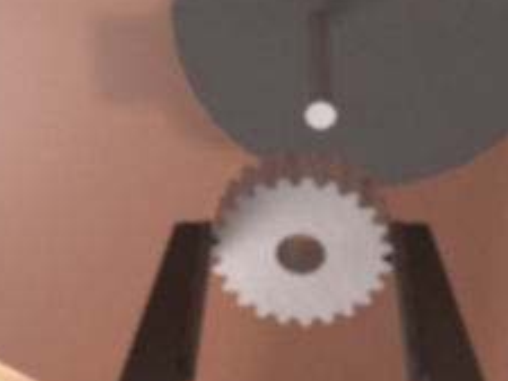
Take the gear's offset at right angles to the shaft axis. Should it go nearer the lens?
No

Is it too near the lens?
Yes

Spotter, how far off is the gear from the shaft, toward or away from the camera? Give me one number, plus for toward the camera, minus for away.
+2.7 mm

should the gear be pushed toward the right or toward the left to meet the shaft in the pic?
toward the right
